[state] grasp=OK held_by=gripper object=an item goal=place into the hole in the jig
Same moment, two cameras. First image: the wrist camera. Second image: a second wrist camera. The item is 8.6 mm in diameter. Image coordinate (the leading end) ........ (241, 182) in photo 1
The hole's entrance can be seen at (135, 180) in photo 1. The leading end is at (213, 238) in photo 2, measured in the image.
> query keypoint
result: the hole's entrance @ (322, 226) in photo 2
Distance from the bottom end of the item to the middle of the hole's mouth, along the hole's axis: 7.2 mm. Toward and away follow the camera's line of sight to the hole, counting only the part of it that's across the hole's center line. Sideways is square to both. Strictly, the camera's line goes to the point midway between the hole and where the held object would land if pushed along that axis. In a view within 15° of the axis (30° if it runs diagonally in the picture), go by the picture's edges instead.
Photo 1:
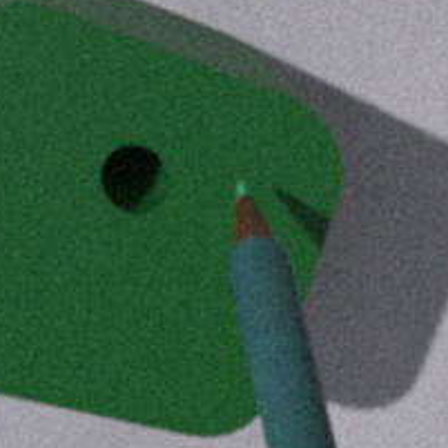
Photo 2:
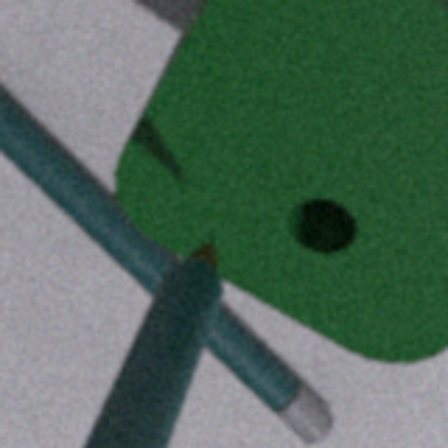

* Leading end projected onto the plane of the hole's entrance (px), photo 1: (232, 169)
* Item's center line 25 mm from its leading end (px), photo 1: (266, 292)
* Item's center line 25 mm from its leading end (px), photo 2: (183, 308)
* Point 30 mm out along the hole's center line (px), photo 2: (275, 367)
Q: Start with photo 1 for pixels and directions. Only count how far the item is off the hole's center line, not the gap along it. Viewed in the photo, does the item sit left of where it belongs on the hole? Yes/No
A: No
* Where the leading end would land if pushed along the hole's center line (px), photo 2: (225, 208)
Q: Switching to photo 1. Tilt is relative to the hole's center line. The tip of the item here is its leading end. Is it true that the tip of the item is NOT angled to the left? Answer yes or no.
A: yes
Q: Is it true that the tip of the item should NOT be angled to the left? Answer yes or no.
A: no
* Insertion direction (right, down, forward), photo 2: [0.30, -0.71, 0.63]
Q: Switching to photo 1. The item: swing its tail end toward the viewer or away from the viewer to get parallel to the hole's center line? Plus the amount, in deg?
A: Toward, 16°
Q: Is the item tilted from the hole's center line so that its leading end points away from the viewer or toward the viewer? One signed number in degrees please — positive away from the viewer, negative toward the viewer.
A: -16
